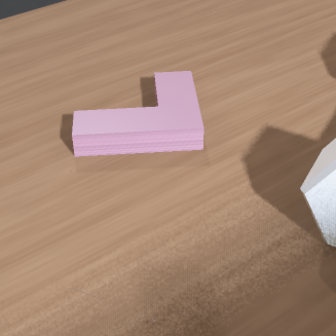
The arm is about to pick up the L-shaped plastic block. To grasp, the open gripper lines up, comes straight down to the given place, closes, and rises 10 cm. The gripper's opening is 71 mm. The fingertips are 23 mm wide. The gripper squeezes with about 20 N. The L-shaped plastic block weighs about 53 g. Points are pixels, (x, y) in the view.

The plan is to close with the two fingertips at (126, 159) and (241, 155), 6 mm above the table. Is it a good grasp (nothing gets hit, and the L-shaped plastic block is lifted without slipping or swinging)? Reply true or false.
false
